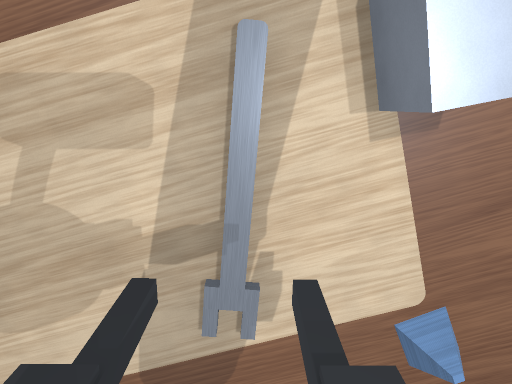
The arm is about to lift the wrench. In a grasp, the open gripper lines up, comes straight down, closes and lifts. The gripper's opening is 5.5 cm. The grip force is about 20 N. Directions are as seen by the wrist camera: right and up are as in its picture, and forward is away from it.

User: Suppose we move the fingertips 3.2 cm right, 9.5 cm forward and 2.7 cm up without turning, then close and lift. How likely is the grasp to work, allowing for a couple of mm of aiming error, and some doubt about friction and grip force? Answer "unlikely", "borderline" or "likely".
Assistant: unlikely

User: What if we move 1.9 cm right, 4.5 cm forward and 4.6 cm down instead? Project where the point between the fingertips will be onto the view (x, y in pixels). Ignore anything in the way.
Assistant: [268, 349]

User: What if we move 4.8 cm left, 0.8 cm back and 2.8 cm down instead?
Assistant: [99, 368]

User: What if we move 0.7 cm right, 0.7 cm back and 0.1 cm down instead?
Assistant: [242, 298]

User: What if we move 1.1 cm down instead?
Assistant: [225, 315]

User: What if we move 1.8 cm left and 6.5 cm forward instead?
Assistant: [206, 257]

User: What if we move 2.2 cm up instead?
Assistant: [225, 235]

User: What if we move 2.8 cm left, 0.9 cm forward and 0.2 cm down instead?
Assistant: [163, 287]

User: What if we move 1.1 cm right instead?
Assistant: [250, 289]
